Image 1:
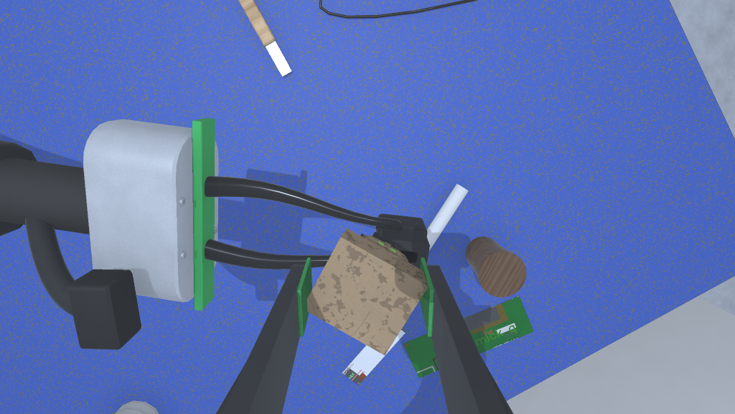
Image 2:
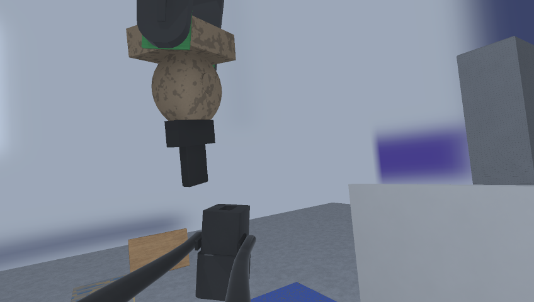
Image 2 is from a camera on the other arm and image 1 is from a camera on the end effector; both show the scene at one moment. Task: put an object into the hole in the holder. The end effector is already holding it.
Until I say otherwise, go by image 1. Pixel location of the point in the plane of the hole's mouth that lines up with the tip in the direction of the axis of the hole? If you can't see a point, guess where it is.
(382, 232)
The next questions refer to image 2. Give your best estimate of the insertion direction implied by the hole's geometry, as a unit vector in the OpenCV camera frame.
[-0.04, 1.00, -0.06]
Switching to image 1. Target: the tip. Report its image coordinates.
(383, 241)
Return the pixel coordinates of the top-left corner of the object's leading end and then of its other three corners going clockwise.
(375, 231), (396, 243), (392, 250), (371, 238)
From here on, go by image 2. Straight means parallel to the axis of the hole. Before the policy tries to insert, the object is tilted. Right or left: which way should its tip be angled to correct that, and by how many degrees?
Left, 7 degrees
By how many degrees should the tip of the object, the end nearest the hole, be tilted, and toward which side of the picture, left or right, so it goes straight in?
7° to the left
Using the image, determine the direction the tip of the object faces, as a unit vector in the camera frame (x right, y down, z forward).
[0.06, 0.99, 0.09]
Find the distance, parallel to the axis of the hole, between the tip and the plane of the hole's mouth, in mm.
13.2 mm
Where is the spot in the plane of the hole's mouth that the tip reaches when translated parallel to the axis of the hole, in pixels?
(194, 210)
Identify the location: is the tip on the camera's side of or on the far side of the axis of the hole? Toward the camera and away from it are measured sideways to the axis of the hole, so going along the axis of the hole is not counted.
camera's side
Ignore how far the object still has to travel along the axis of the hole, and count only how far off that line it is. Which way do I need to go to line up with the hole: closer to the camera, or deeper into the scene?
Deeper into the scene.
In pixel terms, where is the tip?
(195, 184)
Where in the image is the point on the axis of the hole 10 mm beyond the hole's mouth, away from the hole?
(229, 189)
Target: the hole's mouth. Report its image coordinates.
(228, 207)
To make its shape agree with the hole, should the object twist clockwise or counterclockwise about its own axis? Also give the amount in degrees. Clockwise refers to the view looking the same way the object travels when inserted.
21° counterclockwise
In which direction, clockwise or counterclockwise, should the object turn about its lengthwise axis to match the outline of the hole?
counterclockwise
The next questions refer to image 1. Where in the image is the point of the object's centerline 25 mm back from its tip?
(378, 255)
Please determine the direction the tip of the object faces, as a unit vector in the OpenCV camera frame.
[0.14, -0.21, 0.97]
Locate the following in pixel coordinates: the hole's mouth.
(404, 256)
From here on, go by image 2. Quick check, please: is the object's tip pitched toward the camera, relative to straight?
No
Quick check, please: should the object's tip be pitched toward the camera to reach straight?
Yes
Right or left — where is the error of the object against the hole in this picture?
Left
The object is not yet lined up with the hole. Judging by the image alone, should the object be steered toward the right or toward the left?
Toward the right
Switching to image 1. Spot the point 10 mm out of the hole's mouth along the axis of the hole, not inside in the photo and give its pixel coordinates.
(405, 263)
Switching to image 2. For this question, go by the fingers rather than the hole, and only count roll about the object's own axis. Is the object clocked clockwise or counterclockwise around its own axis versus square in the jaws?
clockwise
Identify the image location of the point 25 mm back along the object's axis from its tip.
(191, 134)
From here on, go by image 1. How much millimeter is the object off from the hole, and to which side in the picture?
10.2 mm to the left
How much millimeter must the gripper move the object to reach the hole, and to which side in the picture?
10.2 mm to the right
